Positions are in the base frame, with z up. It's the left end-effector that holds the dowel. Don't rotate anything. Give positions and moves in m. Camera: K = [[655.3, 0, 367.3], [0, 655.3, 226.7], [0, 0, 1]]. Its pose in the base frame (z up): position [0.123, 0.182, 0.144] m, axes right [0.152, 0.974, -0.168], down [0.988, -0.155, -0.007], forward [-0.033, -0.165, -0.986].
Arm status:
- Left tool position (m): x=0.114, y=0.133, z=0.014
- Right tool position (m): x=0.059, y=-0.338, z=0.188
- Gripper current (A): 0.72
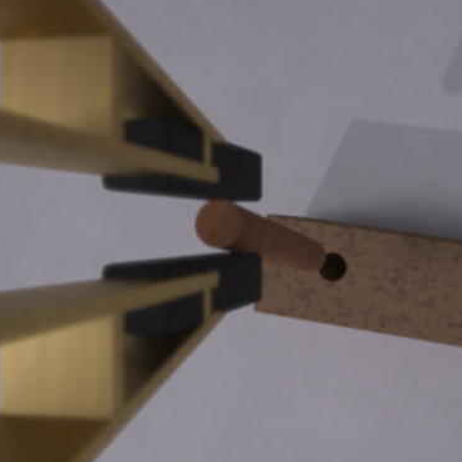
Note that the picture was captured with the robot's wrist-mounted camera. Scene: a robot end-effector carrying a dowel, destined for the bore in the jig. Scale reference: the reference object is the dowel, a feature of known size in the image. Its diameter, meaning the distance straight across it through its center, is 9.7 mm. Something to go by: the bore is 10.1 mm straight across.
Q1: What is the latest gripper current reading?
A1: 0.72 A
